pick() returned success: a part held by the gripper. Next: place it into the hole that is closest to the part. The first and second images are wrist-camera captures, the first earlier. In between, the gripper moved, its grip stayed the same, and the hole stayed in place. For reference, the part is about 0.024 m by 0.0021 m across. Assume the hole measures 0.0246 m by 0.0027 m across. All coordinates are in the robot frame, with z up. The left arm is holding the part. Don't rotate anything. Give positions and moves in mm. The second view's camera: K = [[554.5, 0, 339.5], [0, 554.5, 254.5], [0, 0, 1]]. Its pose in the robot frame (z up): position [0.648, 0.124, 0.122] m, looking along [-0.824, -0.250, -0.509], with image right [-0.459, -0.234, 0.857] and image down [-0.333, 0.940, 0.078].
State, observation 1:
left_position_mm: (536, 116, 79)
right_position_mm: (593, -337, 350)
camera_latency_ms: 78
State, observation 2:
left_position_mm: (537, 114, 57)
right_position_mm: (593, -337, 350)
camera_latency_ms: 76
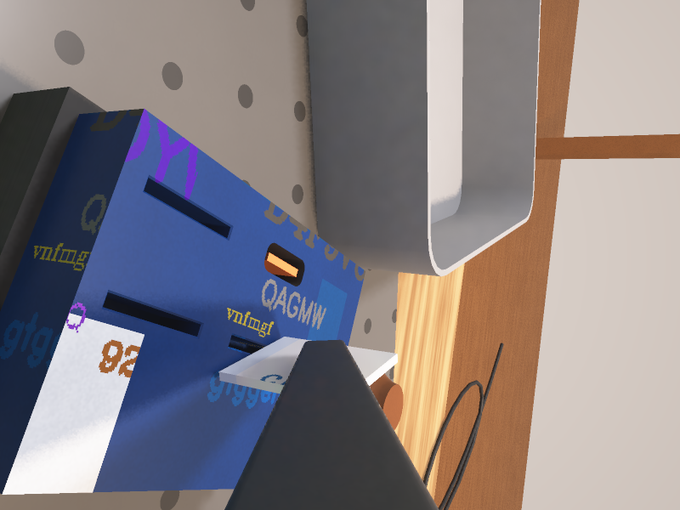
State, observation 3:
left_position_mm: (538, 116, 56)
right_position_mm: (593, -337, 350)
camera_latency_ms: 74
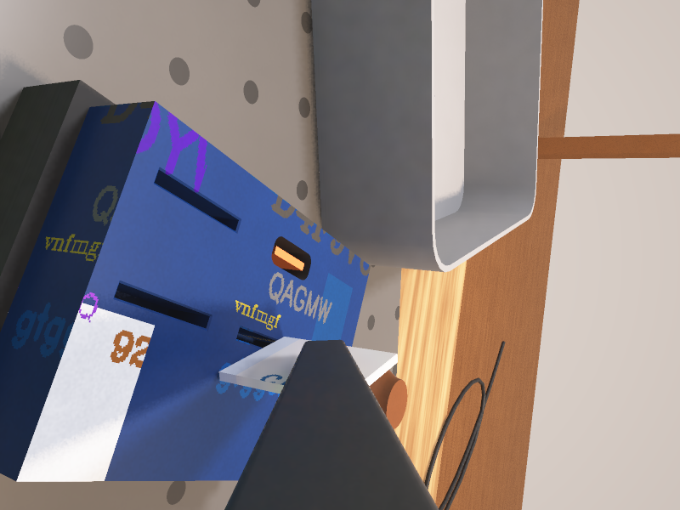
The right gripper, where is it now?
(593, -337, 350)

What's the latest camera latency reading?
74 ms
